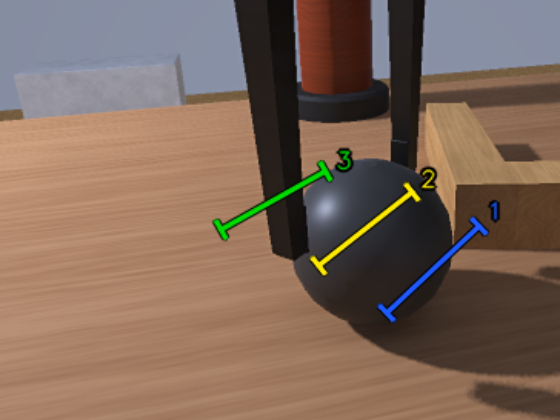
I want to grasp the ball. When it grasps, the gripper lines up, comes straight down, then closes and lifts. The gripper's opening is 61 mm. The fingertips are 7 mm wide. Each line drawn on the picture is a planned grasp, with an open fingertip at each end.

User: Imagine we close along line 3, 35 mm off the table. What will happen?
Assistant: The fingers miss it, and close on air.
